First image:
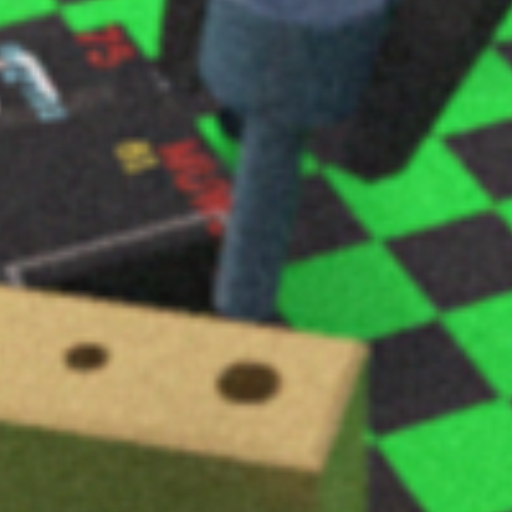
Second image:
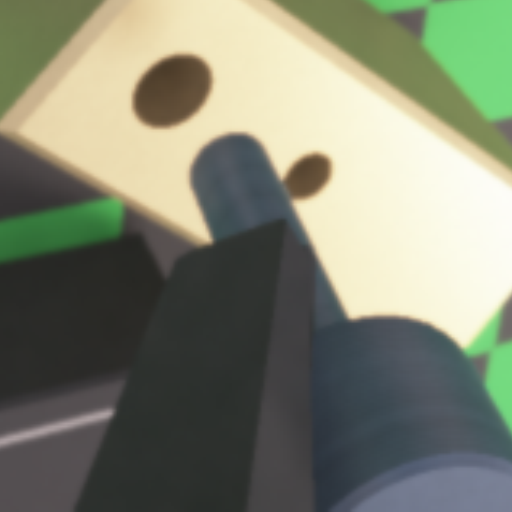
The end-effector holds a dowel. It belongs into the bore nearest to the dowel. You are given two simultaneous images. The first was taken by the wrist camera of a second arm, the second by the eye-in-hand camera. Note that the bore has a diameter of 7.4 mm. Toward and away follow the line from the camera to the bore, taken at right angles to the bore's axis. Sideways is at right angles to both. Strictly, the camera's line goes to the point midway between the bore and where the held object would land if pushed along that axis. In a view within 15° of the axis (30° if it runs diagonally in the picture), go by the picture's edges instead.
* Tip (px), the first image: (245, 302)
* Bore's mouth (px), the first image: (249, 382)
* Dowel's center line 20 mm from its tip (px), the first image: (273, 152)
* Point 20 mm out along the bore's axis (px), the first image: (247, 235)
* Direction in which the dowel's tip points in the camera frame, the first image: [-0.19, 0.84, 0.51]
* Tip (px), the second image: (229, 169)
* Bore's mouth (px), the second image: (172, 91)
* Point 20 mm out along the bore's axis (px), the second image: (266, 244)
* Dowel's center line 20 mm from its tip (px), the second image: (304, 336)
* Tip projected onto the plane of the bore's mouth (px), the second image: (178, 86)
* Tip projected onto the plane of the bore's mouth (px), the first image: (246, 385)
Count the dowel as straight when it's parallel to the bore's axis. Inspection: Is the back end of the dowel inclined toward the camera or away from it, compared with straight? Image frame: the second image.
The back end is inclined 7.5° toward the camera.
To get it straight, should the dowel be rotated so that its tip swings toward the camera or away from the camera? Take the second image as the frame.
Toward the camera
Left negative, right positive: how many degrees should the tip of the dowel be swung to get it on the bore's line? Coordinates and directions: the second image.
-4.5°
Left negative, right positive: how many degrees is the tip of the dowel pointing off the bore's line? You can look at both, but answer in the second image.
4.5°
